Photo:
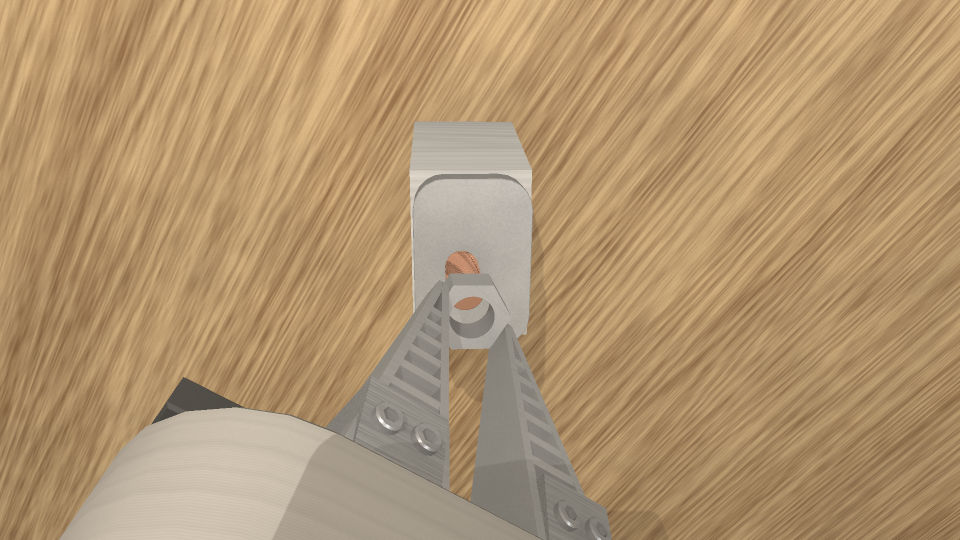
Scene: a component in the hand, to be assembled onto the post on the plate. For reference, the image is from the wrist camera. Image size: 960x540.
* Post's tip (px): (465, 293)
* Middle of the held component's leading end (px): (467, 303)
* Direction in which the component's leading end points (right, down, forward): [-0.14, -0.33, 0.93]

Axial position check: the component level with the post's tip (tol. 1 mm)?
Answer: No
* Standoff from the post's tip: 10.1 mm
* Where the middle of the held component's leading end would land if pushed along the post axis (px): (466, 292)

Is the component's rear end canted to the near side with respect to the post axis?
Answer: No

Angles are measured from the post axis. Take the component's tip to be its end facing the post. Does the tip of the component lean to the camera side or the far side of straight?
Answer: It leans to the camera side, by 2.9°.

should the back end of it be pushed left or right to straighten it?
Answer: left

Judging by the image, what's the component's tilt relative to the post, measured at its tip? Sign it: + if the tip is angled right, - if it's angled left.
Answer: -3.5°

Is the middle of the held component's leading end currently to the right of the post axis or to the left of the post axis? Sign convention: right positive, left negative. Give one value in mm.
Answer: +0.2

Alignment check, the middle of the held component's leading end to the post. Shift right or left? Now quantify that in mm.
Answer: Left, 0.2 mm
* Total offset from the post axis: 0.3 mm
